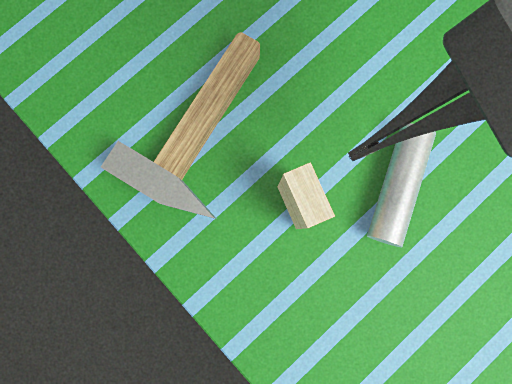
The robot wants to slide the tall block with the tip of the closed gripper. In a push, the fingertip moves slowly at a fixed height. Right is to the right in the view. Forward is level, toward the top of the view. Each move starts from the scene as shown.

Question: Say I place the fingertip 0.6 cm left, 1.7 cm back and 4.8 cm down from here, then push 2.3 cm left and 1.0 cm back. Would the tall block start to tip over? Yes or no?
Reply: Yes

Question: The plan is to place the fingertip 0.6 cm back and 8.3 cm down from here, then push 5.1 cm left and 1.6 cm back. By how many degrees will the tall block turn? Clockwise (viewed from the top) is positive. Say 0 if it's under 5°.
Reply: -53

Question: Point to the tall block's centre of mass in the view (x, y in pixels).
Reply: (302, 199)

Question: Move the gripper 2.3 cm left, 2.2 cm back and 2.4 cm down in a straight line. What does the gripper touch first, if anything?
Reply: The tall block
